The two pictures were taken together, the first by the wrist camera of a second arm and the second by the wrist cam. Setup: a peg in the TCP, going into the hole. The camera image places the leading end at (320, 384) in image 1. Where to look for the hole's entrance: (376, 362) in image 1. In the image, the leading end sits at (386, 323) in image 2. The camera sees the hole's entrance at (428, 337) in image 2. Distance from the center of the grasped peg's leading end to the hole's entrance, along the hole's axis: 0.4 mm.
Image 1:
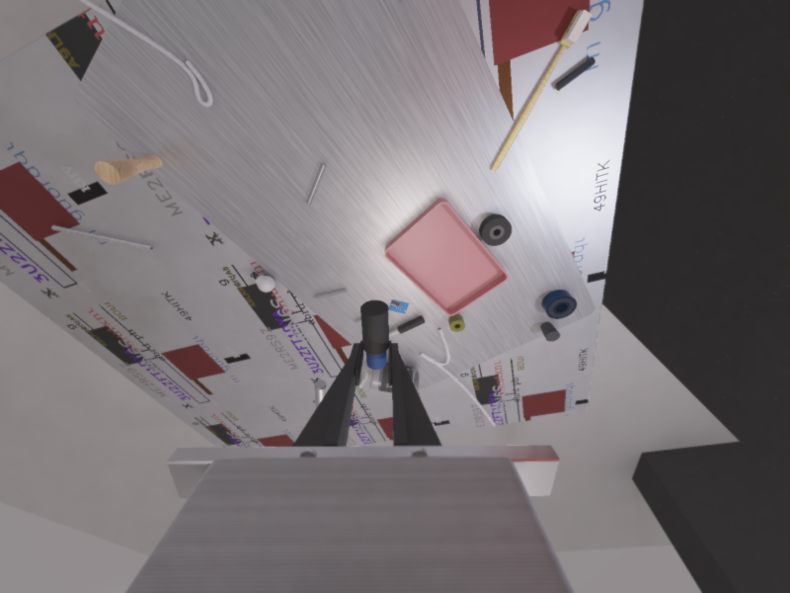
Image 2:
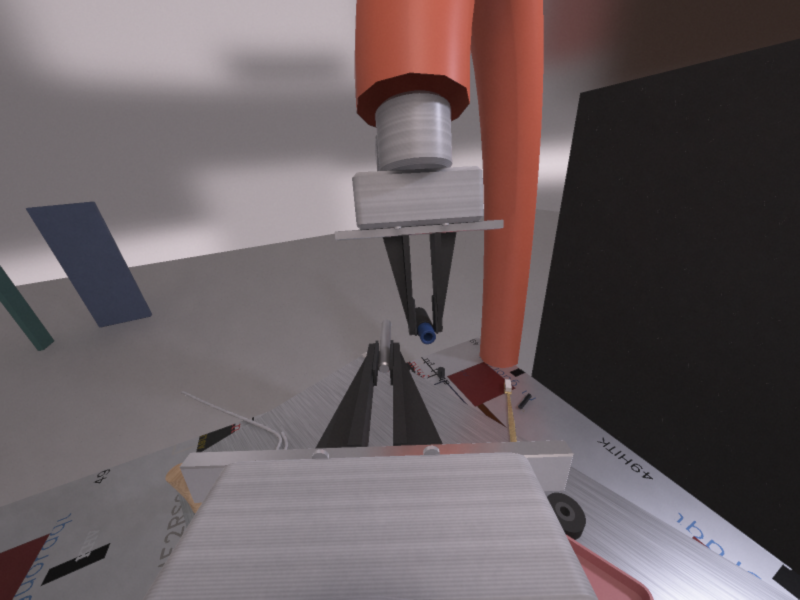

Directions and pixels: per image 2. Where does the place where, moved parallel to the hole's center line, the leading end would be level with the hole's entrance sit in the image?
(386, 323)

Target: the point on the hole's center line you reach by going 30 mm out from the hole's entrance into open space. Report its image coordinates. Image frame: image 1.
(377, 395)

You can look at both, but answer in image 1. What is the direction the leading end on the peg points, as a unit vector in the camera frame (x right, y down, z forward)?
[0.10, -0.86, -0.49]

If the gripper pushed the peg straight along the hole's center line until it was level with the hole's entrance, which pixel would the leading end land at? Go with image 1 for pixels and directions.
(320, 383)

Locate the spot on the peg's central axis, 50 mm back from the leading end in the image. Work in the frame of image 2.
(384, 362)

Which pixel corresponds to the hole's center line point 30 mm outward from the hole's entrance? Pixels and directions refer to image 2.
(438, 360)

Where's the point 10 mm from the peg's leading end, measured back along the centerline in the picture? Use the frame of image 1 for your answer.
(321, 396)

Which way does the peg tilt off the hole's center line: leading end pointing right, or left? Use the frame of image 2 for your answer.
right

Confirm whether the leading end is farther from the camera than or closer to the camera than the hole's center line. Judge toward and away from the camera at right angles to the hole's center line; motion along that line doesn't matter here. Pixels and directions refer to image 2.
closer

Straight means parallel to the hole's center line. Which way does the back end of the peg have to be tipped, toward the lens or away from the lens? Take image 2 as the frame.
Away from the lens
